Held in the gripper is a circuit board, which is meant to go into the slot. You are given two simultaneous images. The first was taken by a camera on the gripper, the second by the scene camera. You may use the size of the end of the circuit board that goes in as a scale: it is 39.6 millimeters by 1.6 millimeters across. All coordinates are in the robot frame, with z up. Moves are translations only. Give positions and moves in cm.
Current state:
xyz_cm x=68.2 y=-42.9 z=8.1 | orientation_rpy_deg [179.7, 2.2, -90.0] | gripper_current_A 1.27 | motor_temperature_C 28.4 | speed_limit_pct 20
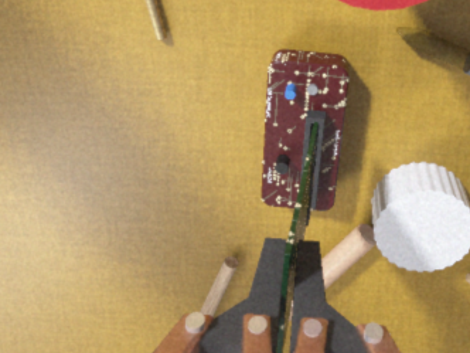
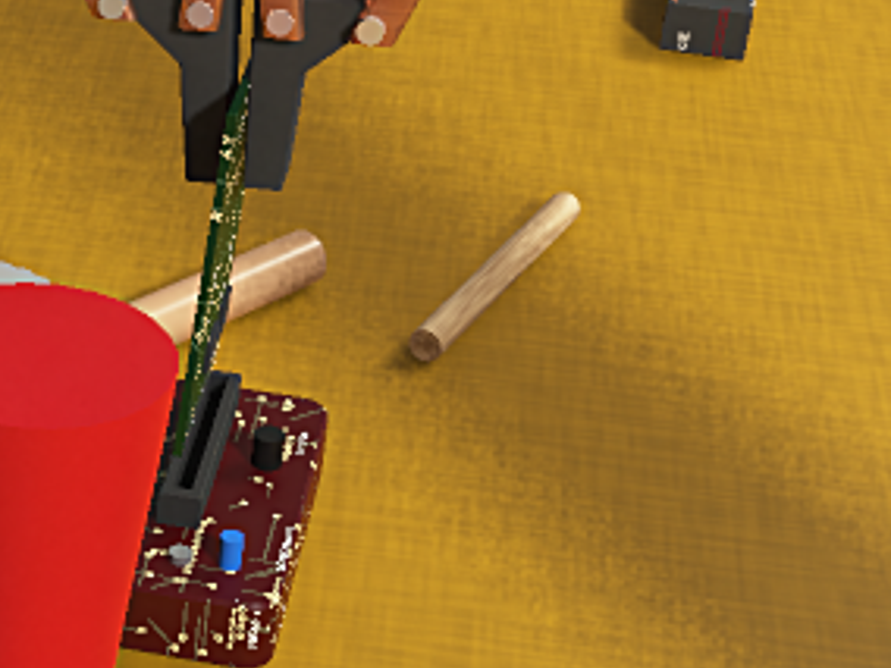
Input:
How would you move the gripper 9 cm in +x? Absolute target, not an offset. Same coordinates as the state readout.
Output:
x=77.2 y=-42.9 z=8.1
